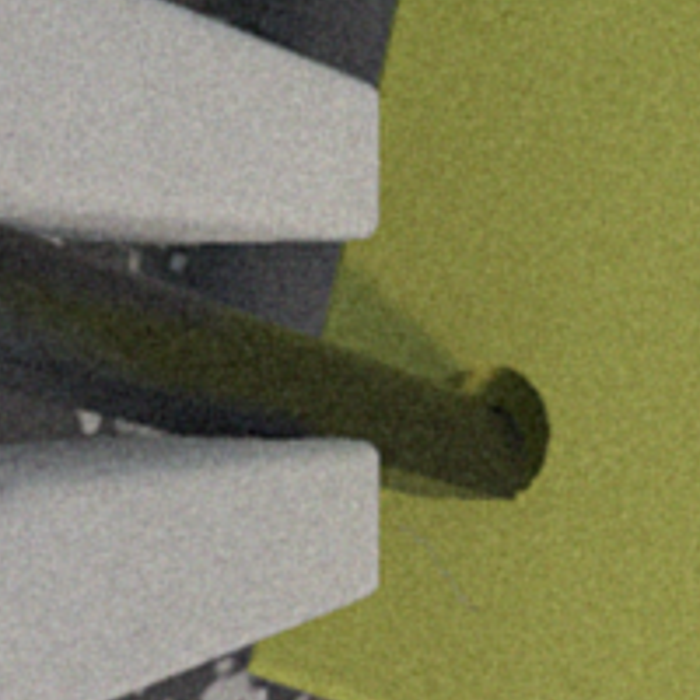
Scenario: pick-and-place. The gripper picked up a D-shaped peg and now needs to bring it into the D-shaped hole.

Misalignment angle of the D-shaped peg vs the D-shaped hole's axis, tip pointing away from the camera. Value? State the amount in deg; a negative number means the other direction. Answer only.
-2.7

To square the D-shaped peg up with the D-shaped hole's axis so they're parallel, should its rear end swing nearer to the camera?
yes

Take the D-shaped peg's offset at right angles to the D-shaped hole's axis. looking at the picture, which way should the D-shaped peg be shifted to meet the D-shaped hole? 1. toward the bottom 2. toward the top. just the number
2

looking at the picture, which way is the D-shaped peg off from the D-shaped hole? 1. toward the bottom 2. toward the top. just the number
1

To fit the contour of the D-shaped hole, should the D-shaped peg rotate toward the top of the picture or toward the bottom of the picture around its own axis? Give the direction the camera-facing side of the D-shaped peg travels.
down

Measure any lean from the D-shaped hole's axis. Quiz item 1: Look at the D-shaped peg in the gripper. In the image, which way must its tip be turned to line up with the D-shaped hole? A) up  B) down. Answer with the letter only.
A

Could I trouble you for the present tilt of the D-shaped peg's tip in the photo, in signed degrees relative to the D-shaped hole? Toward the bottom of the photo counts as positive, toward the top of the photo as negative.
+7.0°

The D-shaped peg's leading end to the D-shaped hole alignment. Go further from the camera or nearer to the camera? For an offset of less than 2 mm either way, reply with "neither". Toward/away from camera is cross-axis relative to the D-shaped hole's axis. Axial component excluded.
neither
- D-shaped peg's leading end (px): [470, 462]
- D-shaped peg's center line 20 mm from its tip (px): [257, 399]
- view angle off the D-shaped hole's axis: 29.0°

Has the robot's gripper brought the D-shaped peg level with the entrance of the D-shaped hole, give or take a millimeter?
yes
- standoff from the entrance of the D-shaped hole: 1 mm
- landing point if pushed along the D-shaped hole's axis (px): [476, 463]
